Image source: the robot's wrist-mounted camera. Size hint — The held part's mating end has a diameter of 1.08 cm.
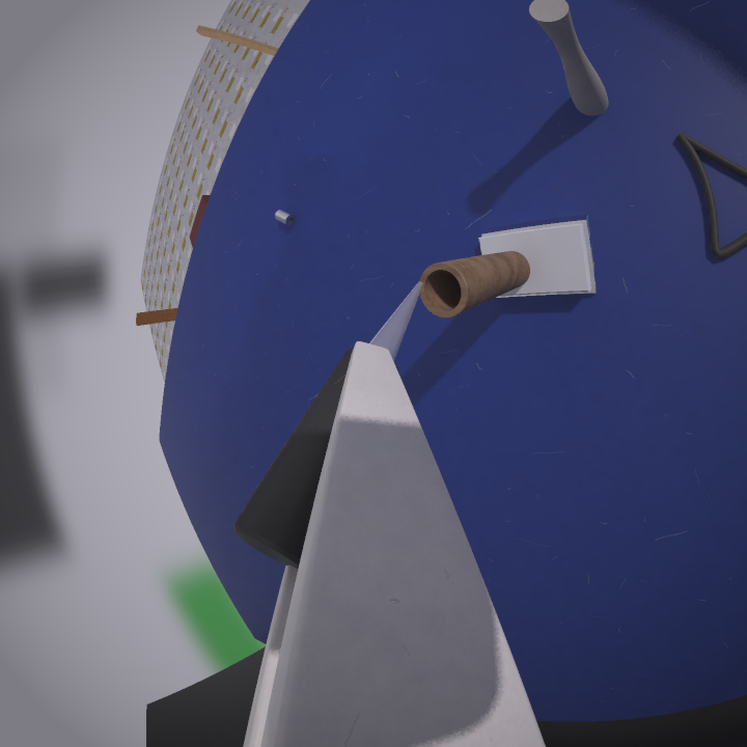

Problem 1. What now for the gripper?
Tilt the held part's back end 22 degrees up in the image and 10 degrees farther from the camera, pivoting on its tip. Move the held part 0.005 m down in the image and 0.009 m closer to the camera. Then guide it straight in.
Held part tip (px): x=420, y=283
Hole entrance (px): x=442, y=290
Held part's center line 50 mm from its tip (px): x=377, y=359
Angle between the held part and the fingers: 23 degrees
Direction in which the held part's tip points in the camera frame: [0.37, -0.66, 0.66]
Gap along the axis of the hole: 0.001 m
